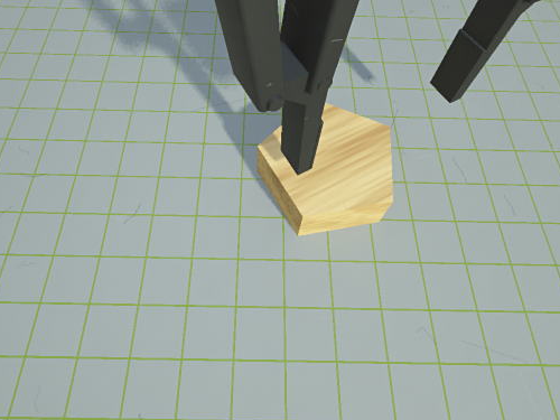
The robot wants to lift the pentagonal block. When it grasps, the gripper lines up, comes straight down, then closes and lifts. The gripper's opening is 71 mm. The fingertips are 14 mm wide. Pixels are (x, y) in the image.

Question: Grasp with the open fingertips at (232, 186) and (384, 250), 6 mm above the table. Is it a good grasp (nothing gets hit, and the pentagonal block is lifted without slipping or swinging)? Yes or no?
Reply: No
